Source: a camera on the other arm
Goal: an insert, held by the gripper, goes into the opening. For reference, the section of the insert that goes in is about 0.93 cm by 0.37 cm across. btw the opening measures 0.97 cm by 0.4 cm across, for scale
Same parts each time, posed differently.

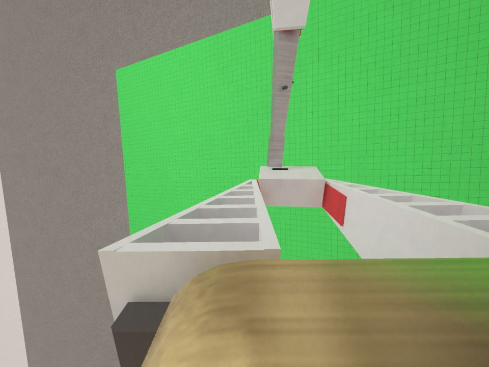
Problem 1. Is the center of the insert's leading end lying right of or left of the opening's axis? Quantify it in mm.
Left, 4 mm
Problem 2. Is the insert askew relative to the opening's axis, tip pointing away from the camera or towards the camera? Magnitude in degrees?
Towards, 6°
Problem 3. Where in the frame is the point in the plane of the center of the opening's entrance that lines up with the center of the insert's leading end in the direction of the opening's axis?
[274, 169]
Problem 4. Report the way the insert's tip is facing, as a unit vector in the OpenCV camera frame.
[-0.05, 0.95, 0.29]

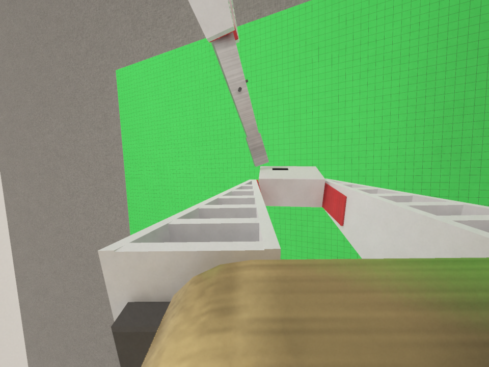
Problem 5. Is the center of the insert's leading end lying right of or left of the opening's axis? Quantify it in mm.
Left, 12 mm
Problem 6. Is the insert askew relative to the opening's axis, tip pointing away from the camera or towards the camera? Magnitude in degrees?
Towards, 5°
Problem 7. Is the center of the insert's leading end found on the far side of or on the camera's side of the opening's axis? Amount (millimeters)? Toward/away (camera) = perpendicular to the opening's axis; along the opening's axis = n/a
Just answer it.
0 mm
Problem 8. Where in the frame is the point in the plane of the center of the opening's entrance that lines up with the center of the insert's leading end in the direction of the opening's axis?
[261, 168]
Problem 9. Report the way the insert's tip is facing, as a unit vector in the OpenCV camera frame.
[0.32, 0.92, 0.25]

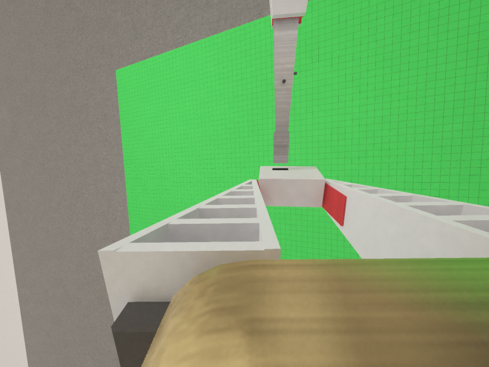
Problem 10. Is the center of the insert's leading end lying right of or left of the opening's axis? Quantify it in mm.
0 mm
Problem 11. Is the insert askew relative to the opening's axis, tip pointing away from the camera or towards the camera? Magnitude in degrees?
0°
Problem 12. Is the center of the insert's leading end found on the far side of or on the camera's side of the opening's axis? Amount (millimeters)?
0 mm
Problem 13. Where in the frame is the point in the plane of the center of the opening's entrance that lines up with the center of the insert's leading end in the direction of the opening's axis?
[280, 169]
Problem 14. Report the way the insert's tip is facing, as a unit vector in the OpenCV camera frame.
[0.03, 0.93, 0.37]

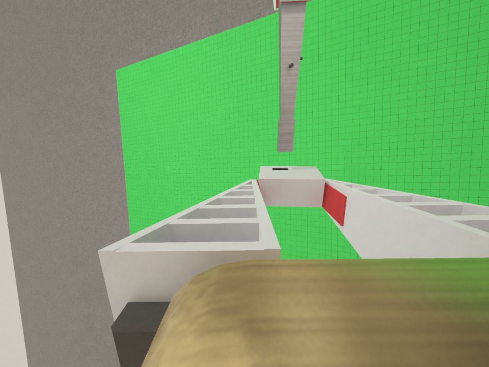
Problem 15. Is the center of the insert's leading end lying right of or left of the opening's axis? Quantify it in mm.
Right, 2 mm
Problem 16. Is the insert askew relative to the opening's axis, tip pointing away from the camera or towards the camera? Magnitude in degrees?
Towards, 1°
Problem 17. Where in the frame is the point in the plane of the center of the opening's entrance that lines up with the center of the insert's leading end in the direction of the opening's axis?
[283, 169]
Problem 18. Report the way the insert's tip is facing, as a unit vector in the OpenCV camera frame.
[0.02, 0.93, 0.36]
